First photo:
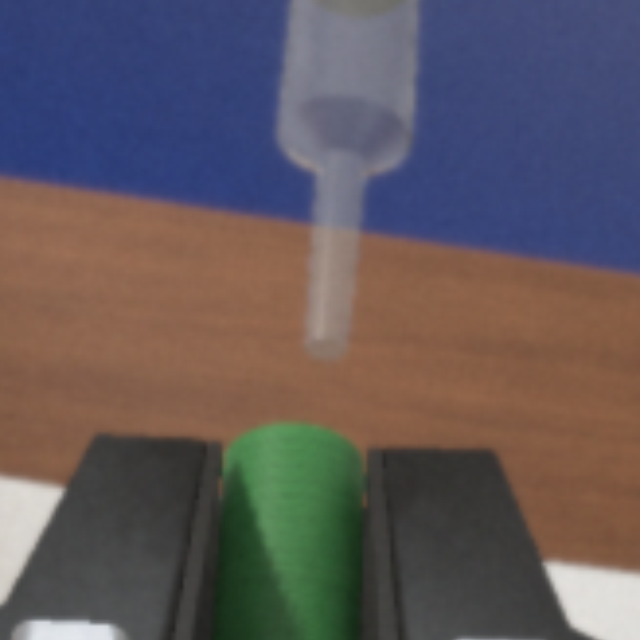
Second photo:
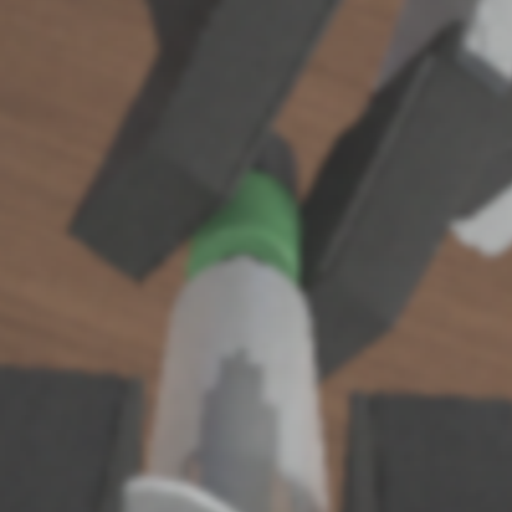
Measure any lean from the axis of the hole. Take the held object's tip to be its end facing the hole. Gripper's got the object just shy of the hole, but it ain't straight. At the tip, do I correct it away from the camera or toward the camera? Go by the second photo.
Toward
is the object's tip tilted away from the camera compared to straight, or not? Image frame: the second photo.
yes
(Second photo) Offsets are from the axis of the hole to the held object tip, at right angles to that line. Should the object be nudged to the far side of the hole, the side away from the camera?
Yes
